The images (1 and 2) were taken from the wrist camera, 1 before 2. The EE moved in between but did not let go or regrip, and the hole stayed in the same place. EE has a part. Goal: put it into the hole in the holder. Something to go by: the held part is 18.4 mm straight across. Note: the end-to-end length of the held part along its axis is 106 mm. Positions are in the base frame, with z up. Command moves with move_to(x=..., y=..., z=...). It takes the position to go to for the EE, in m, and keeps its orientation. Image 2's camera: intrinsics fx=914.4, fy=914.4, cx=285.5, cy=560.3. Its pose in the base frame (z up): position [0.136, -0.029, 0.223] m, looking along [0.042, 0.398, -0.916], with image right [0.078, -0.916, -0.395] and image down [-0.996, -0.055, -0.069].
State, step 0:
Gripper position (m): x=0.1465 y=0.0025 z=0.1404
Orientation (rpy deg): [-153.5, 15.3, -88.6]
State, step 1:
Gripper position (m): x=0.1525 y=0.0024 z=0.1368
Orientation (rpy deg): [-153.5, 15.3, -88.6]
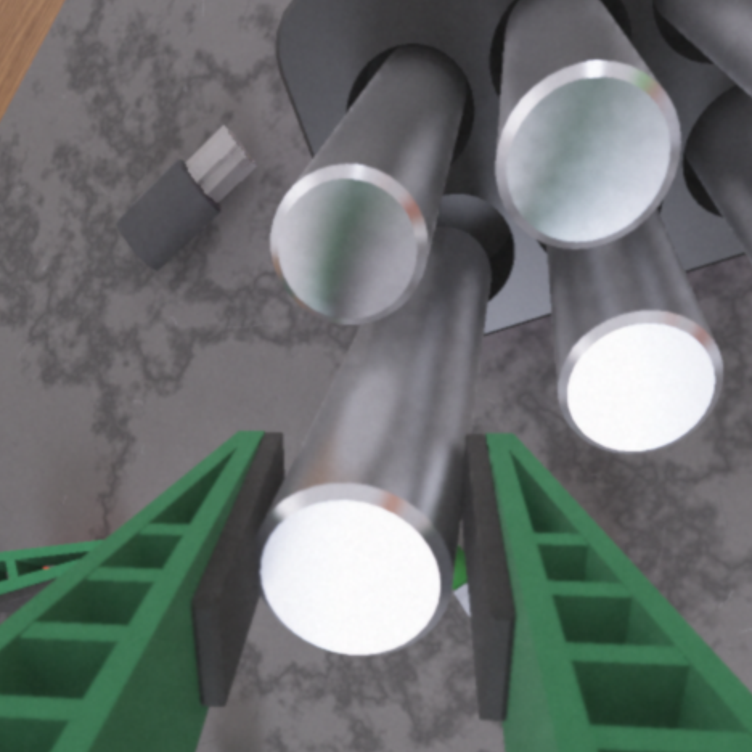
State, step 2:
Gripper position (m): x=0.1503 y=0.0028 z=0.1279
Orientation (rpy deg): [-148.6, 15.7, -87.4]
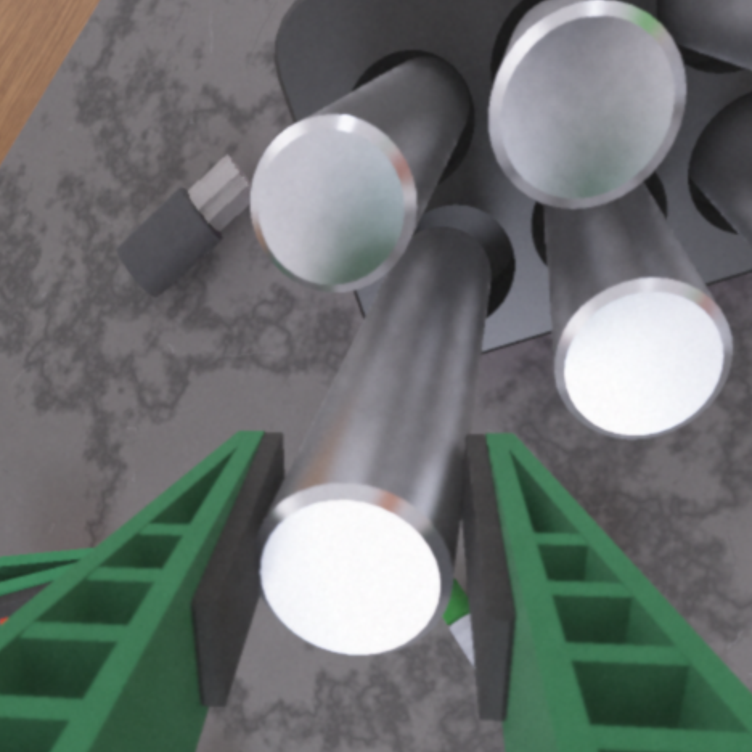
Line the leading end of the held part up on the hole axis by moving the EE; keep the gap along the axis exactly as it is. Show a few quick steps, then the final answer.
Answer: Now at x=0.1503 y=0.0028 z=0.1279
Move by x=-0.0001 y=-0.0018 z=-0.0004
x: 0.1503 - 0.0001 = 0.1502
y: 0.0028 - 0.0018 = 0.0010
z: 0.1279 - 0.0004 = 0.1275
Answer: move_to(x=0.1502, y=0.0010, z=0.1275)
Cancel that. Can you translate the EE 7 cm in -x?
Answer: move_to(x=0.0803, y=0.0028, z=0.1279)
